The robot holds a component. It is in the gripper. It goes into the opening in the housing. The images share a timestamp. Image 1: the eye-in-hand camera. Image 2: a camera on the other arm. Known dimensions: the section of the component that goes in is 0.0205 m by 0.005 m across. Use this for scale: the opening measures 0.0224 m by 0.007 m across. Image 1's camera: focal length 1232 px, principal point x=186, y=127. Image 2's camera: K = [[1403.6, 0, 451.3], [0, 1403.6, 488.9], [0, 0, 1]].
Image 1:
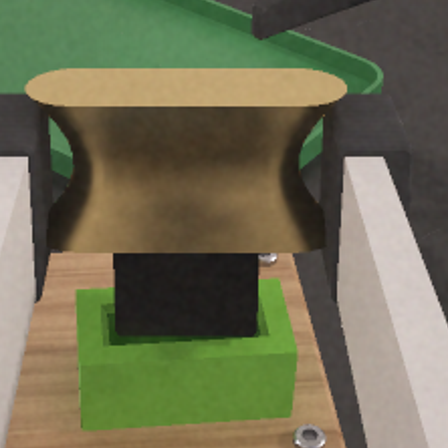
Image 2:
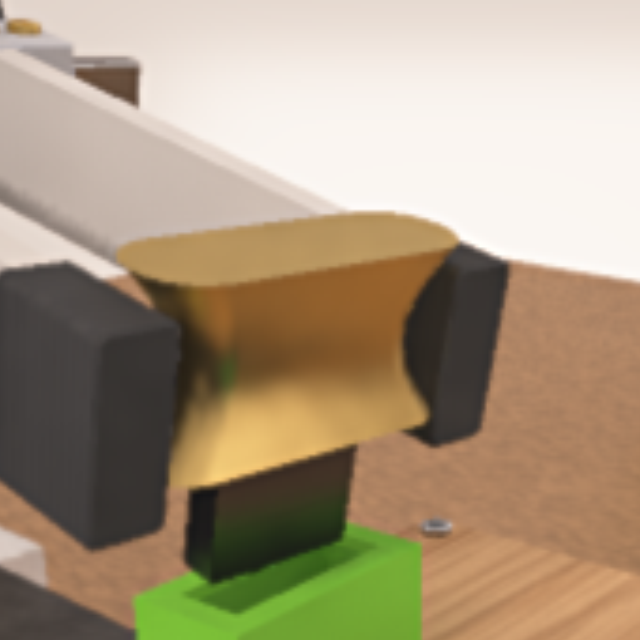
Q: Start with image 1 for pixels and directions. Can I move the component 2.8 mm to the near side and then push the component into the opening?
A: Not yet. That move goes the wrong way. Swing the component's top 11° to the near side, pivoting on its bottom. Roll it 6° counterclockwise, as seen from its top. Move the component 2.8 mm to the far side. Then slide it straight in.

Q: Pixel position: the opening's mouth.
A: x=183, y=320

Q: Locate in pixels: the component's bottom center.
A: x=186, y=327

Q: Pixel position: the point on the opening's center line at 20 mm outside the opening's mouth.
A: x=186, y=215

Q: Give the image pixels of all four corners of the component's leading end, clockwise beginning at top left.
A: x=120, y=318, x=251, y=318, x=253, y=336, x=118, y=336

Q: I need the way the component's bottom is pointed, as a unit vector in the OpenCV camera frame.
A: [0.00, 0.92, 0.40]

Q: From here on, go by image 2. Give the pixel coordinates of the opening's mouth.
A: x=284, y=569

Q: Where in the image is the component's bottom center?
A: x=265, y=553

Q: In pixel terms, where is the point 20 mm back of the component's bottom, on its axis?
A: x=283, y=399

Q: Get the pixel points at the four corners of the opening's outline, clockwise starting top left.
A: x=192, y=593, x=325, y=533, x=368, y=546, x=236, y=609

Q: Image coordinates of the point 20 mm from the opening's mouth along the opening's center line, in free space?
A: x=277, y=405

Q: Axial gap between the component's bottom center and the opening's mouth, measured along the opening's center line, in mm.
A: 1.2 mm

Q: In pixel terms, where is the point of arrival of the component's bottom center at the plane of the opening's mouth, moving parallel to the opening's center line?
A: x=266, y=563

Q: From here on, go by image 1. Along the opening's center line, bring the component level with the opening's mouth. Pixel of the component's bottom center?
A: x=186, y=333
